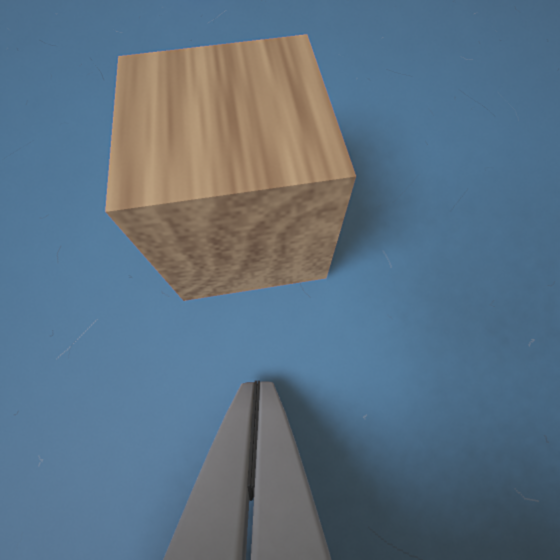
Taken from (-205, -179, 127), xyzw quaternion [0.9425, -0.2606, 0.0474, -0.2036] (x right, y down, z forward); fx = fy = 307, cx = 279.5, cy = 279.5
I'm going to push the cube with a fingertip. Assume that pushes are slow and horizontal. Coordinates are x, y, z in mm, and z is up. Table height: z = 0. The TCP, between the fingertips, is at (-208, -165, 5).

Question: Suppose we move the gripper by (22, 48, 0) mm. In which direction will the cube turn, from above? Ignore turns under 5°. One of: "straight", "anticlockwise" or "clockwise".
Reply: straight

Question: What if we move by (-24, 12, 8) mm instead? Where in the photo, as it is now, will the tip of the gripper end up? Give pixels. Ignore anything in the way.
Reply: (179, 391)

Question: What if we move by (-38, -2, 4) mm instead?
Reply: (163, 453)

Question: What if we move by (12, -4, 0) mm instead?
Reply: (290, 379)

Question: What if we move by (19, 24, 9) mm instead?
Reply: (269, 304)
